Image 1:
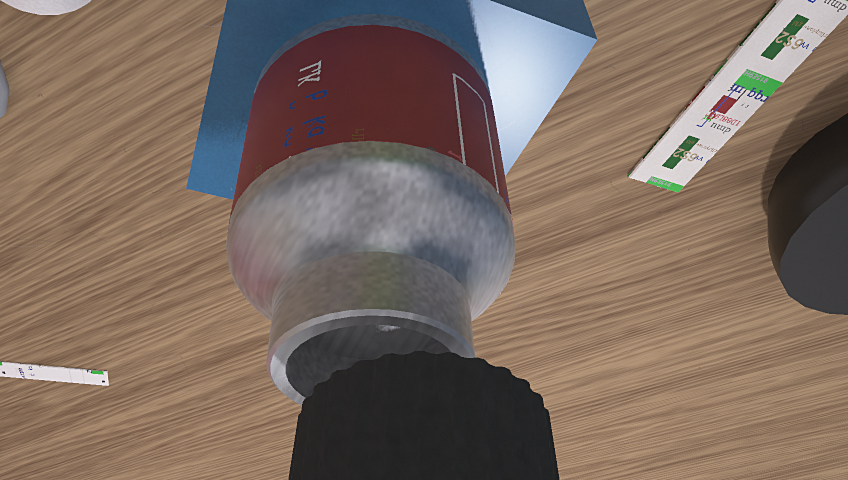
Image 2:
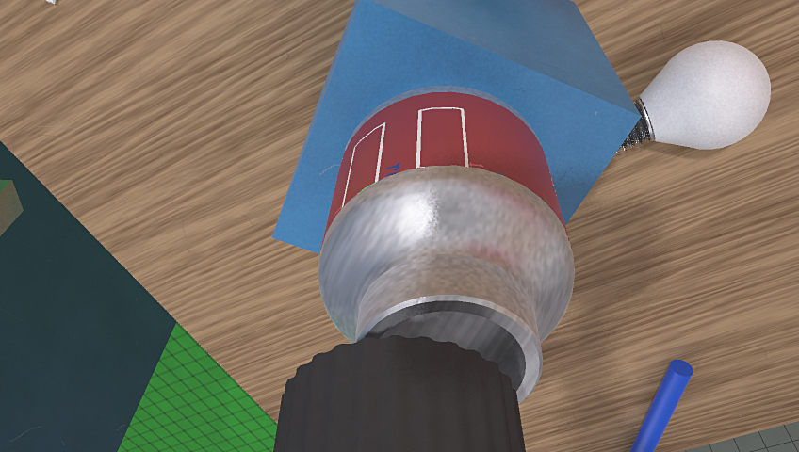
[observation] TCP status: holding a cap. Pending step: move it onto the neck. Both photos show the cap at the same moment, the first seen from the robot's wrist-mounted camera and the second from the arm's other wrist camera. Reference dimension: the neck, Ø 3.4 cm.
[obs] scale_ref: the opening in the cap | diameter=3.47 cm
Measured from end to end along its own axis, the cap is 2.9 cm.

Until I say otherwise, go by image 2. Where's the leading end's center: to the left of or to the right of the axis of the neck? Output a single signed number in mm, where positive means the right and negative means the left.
-8.0
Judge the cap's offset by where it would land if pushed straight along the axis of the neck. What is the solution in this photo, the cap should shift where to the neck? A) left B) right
B
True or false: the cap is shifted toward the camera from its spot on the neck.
True
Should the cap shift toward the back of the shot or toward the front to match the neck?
Toward the back
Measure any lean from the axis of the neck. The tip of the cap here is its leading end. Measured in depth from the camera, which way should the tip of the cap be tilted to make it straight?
Away from the camera
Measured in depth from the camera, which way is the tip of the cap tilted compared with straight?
Toward the camera
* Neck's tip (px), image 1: (372,373)
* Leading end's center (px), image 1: (423,430)
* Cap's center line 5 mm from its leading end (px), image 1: (423,459)
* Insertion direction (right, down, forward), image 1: [-0.04, -0.75, 0.66]
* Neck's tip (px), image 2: (446,369)
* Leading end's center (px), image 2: (399,408)
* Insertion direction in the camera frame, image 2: [0.04, -0.58, 0.82]
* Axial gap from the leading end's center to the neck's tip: 9.9 mm
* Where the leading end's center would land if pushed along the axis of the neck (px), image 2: (401,364)
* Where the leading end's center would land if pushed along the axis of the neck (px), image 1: (421,374)
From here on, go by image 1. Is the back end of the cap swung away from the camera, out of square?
No
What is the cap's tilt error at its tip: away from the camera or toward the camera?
The tip is off by 7° away from the camera.
